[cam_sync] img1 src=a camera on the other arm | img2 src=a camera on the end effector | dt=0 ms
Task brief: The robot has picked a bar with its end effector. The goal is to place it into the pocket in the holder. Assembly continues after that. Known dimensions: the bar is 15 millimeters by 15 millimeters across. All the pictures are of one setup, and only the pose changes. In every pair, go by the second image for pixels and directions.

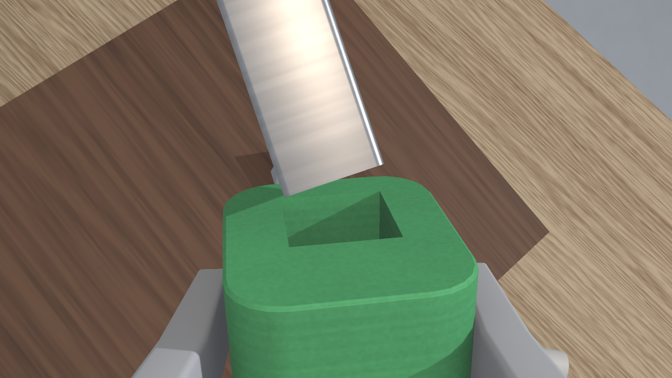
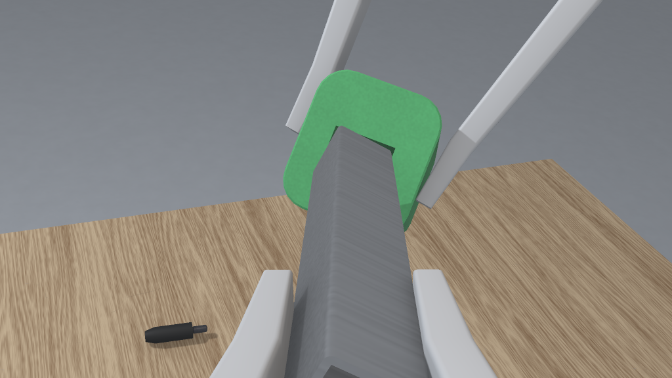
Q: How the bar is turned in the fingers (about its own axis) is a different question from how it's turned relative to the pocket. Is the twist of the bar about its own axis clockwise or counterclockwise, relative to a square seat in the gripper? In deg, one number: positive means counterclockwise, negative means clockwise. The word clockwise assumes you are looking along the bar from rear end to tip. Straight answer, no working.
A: -29
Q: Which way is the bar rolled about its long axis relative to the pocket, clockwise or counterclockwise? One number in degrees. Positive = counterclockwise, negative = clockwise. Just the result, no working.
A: -8
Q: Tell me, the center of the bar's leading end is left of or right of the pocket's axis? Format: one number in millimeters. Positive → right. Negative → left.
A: 0.2
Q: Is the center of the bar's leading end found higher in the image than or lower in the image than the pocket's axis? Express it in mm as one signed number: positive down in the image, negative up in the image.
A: -0.1
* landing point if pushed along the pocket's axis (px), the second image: (354, 166)

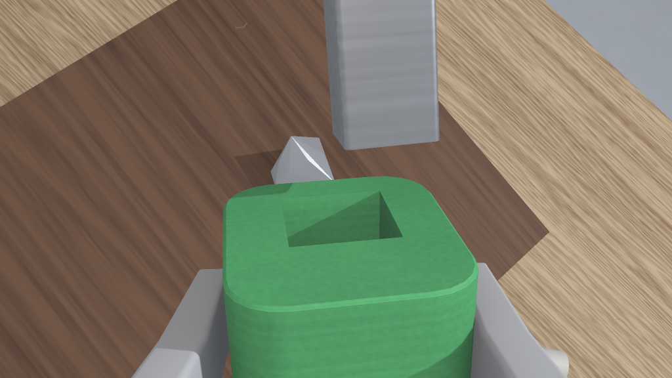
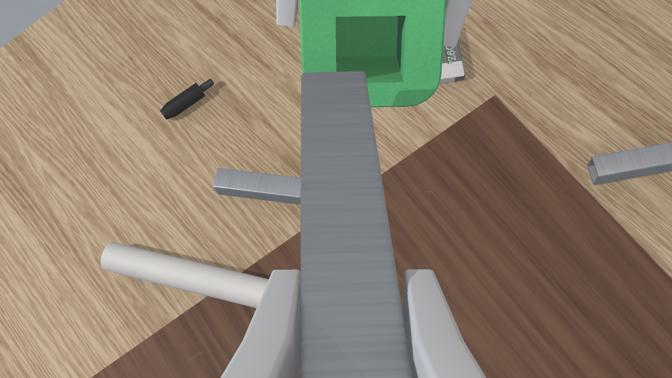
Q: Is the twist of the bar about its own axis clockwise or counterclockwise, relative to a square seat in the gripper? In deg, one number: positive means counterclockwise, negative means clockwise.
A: 0
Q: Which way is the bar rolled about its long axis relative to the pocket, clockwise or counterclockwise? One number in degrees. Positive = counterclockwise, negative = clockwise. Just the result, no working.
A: 0
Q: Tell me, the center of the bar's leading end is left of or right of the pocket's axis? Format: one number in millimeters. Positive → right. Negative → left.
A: -9.7
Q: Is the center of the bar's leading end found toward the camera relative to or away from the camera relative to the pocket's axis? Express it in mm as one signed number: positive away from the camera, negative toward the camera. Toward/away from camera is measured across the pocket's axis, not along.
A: 8.2
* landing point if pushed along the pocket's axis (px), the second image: (333, 85)

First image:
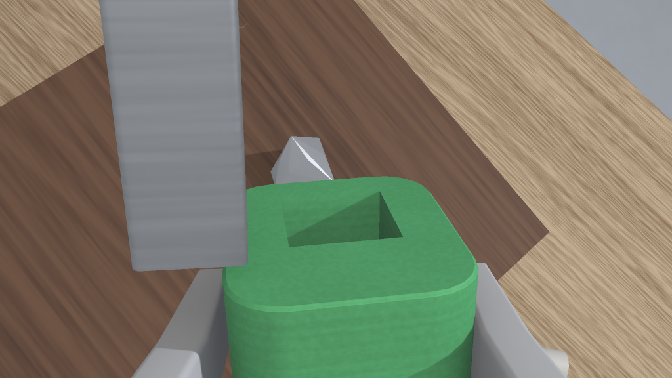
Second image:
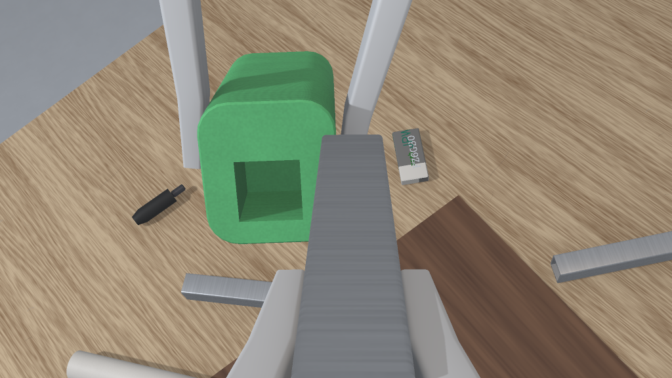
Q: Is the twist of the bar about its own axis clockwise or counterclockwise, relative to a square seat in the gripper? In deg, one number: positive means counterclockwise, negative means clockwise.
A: 0
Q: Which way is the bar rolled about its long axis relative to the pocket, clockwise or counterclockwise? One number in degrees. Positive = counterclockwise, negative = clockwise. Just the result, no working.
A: -1
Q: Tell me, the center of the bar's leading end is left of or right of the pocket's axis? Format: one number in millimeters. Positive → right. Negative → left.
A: 20.7
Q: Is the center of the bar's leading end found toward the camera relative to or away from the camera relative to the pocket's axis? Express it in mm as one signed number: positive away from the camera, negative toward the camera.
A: -9.8
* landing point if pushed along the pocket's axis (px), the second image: (352, 160)

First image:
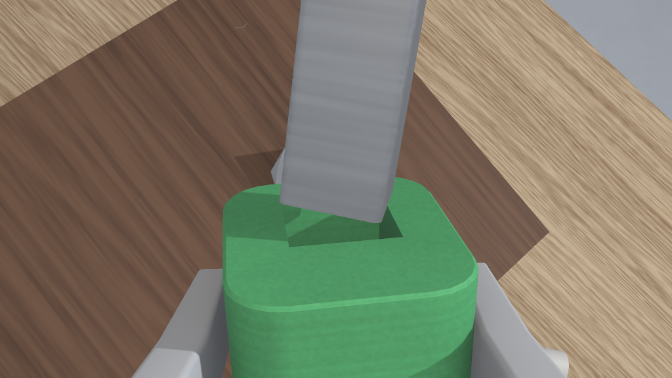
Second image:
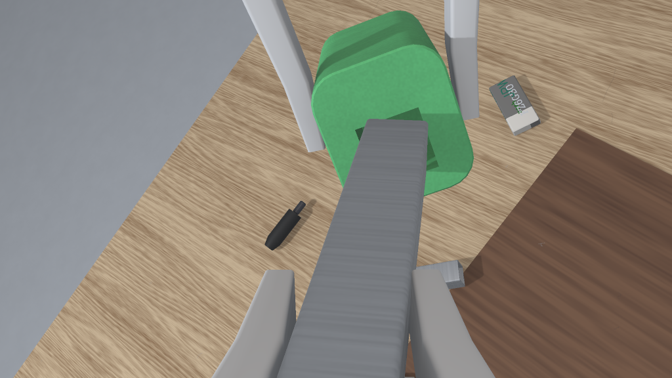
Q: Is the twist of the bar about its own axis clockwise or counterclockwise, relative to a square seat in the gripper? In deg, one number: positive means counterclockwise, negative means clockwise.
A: 0
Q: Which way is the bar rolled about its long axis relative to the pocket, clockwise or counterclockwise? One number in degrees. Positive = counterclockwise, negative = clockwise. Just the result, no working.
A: -20
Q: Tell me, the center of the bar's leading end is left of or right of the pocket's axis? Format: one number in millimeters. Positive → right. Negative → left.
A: -0.2
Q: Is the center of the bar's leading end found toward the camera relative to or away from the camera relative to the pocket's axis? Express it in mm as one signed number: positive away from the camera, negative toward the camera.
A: -1.6
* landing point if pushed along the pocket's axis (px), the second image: (395, 142)

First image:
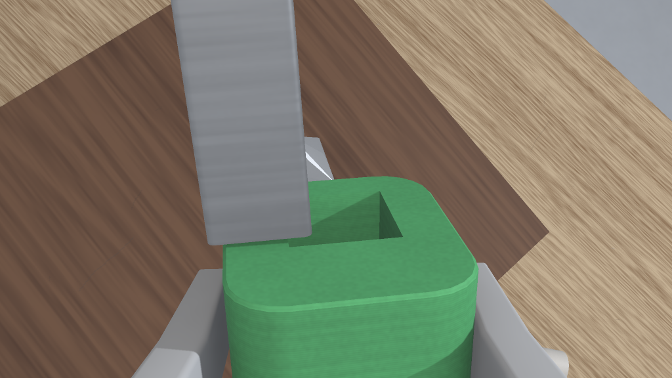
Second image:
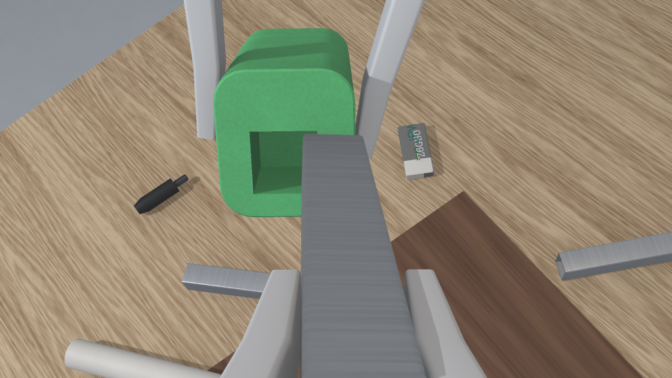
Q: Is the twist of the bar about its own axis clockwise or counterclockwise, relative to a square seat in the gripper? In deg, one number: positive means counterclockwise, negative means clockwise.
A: -3
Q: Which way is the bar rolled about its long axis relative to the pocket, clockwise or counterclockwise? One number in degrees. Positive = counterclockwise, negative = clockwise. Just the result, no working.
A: -3
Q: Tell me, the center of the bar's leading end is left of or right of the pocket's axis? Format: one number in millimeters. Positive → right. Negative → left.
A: 11.9
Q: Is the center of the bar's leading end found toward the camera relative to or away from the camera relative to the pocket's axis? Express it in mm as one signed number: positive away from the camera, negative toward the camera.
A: -1.5
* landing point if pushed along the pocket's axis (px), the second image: (332, 161)

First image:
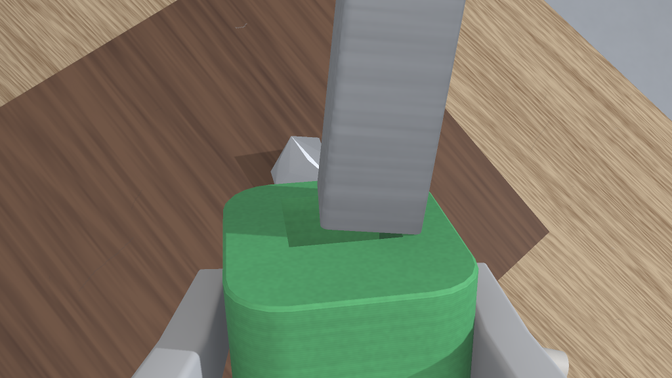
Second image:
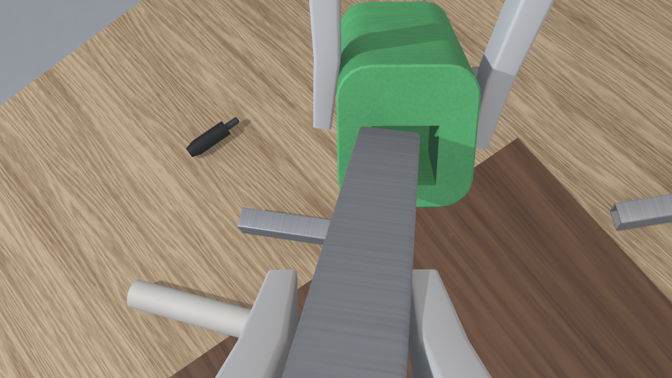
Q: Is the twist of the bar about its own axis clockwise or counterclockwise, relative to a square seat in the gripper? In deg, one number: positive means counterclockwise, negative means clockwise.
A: -5
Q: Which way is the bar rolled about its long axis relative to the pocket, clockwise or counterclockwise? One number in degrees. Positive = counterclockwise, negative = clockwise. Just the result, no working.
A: -5
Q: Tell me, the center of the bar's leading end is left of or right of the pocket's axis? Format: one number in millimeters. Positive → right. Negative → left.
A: -4.4
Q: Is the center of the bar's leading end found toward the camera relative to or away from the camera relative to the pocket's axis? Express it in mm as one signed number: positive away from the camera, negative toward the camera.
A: -1.0
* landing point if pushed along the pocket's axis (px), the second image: (386, 155)
